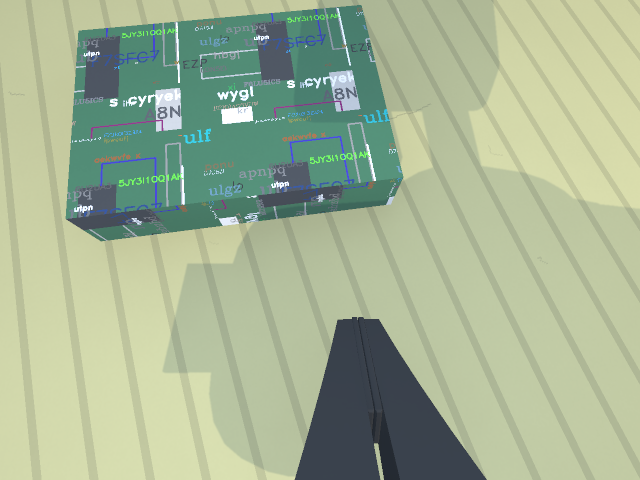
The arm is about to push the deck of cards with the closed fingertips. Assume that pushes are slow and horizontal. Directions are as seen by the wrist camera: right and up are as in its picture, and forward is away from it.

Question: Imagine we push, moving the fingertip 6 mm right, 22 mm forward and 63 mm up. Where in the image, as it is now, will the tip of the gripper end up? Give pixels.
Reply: [368, 111]

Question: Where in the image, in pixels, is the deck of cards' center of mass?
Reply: [236, 118]

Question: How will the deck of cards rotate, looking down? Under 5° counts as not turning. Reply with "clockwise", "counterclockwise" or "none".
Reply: counterclockwise
